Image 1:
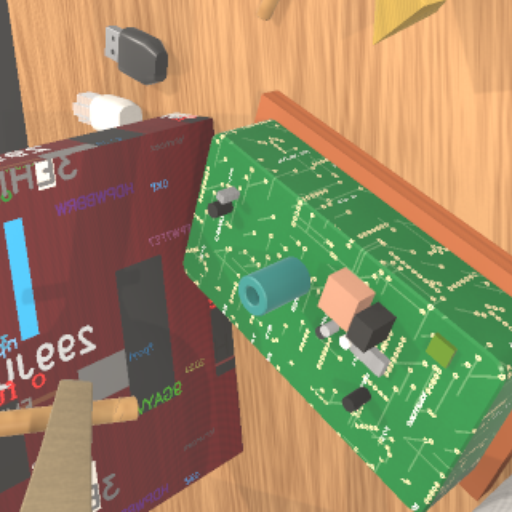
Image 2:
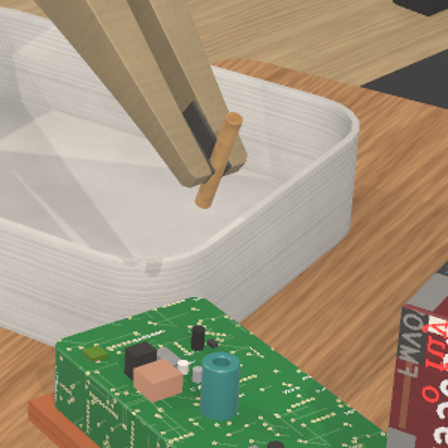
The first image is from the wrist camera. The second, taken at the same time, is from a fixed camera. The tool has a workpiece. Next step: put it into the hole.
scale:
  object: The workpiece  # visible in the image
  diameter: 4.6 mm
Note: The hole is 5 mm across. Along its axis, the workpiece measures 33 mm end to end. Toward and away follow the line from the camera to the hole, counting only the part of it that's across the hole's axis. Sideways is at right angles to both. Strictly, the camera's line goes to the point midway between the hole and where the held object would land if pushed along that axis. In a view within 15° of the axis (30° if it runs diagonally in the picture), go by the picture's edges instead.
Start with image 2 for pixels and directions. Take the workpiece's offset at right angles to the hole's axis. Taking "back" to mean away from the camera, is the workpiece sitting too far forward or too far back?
too far back
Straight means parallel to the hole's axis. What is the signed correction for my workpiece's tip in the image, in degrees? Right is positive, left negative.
12°
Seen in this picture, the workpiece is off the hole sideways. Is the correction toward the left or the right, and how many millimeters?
Toward the right, 7.5 mm
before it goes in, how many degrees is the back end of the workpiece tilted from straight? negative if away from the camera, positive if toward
+18°
